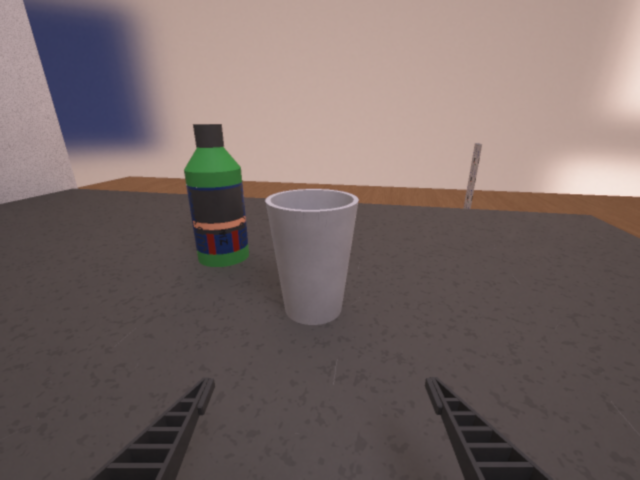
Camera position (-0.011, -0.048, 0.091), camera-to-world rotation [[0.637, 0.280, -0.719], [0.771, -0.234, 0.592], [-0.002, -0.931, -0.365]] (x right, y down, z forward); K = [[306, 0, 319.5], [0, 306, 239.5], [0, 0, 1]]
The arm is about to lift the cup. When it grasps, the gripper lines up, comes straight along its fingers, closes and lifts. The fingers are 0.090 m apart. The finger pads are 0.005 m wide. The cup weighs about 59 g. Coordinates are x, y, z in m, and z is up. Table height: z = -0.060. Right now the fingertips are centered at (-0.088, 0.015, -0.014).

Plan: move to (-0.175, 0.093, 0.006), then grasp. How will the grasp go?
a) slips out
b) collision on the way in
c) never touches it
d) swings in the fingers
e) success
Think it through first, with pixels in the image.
Open fingertips: (266, 240) and (385, 240)
Their height above the table: 0.066 m
Way in: clear.
The fingers overlap it by 0.023 m from their tips.
Width at the pads: 0.058 m
Once gripped, the pads press on it about 20° from head-on.
Weight: about 59 g
Center of mass: (312, 258)
The pads can hold that.
Answer: e

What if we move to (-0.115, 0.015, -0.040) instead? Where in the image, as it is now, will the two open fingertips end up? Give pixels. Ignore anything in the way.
(201, 388) and (373, 387)
